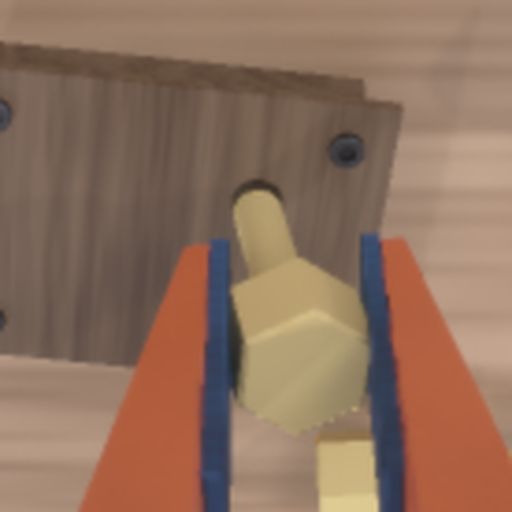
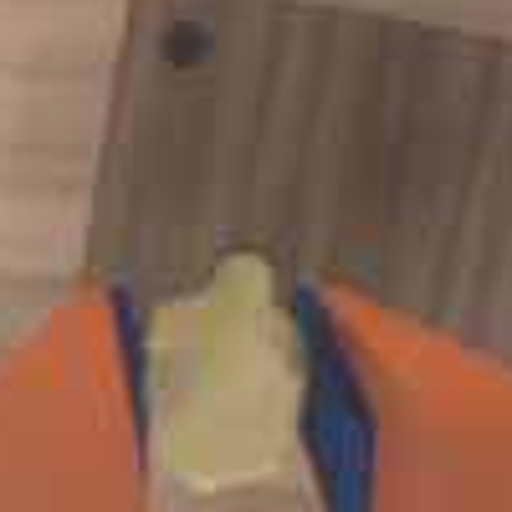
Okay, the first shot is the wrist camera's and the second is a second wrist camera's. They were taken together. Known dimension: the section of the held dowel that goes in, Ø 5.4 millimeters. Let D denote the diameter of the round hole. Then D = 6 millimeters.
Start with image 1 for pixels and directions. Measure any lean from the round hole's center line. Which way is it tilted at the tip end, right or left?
left

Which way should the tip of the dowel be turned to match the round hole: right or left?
Right

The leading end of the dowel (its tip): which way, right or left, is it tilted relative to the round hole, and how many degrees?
Left, 8°

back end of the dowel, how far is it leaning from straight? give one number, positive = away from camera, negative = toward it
-5°

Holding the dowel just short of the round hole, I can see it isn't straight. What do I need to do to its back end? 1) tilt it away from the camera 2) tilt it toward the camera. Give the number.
1
